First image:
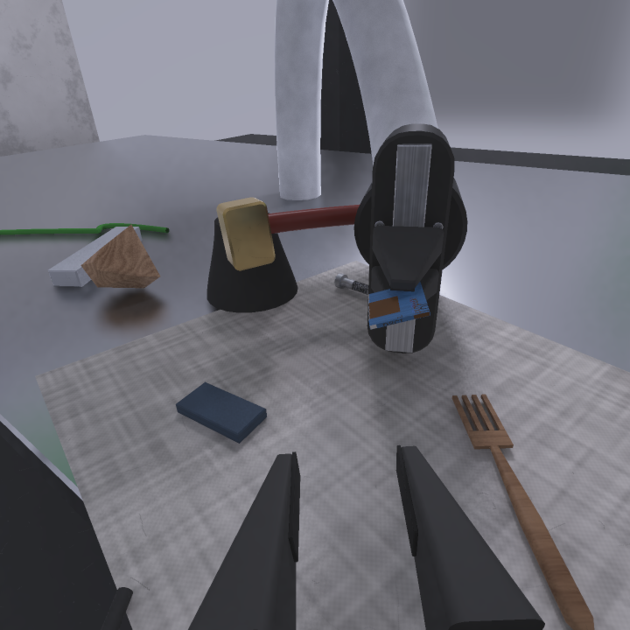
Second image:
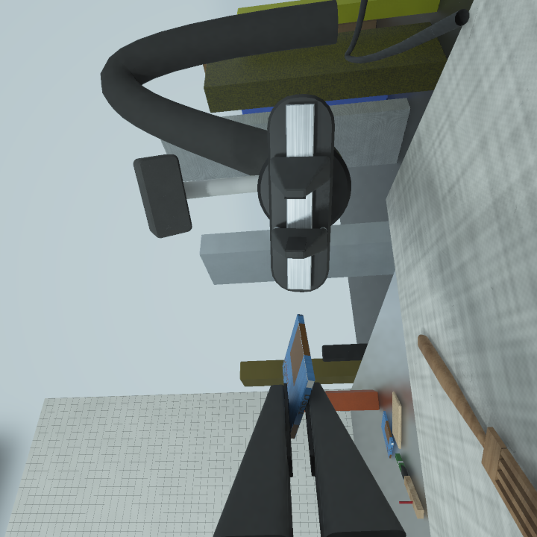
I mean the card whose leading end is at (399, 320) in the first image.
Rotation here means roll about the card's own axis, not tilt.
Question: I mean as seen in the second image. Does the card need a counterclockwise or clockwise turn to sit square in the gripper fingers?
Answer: Counterclockwise

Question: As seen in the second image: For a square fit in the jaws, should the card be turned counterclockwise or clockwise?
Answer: Counterclockwise

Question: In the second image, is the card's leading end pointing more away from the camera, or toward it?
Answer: Away
